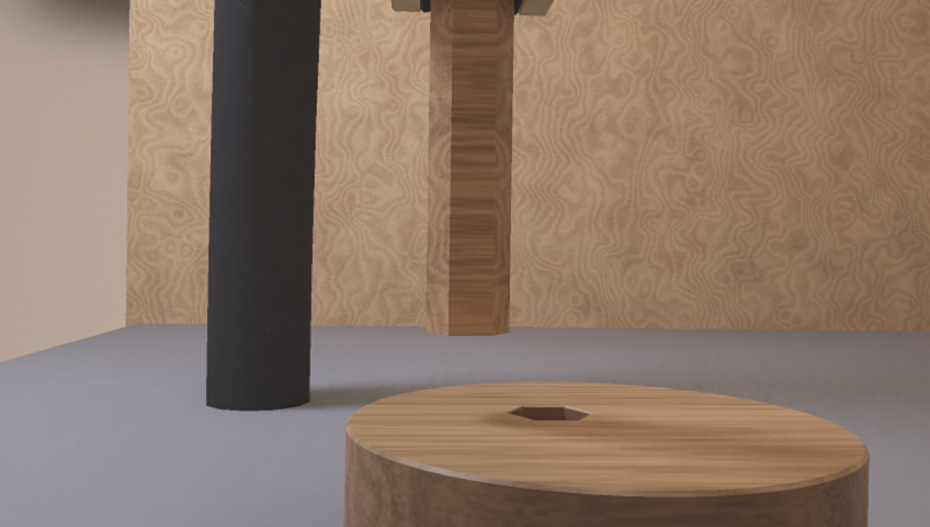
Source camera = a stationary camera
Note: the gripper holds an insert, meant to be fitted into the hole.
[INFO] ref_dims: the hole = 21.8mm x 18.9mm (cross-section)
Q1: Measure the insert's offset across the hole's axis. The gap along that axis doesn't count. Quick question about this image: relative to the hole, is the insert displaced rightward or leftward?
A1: It's displaced leftward.

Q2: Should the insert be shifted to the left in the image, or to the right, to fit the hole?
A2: It should be shifted to the right.

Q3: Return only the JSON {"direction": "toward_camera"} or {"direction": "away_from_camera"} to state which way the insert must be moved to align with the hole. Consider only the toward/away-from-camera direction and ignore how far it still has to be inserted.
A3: {"direction": "away_from_camera"}

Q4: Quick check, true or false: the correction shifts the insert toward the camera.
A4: False

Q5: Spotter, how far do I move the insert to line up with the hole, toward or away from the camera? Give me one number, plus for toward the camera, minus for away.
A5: -3.4 mm
